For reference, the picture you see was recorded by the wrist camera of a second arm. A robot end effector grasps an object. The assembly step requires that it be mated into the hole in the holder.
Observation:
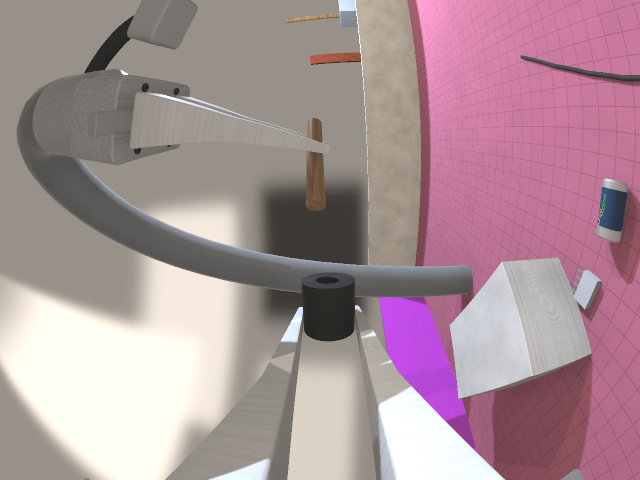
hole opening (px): (328, 279)
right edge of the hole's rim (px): (339, 279)
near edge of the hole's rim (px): (328, 283)
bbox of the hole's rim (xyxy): [316, 276, 339, 283]
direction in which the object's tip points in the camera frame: [0.03, 0.90, -0.44]
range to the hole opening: 10.9 cm
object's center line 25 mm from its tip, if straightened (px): (314, 149)
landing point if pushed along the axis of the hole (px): (318, 275)

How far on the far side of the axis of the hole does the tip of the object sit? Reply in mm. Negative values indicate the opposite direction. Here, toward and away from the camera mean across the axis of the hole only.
6.9

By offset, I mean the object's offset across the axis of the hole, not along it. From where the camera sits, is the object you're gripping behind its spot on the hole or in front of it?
Behind

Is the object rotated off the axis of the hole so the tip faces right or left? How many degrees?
0°

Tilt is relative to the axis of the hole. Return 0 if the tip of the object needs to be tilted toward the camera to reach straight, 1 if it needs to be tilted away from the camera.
1

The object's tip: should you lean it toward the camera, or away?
away
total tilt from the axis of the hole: 34°
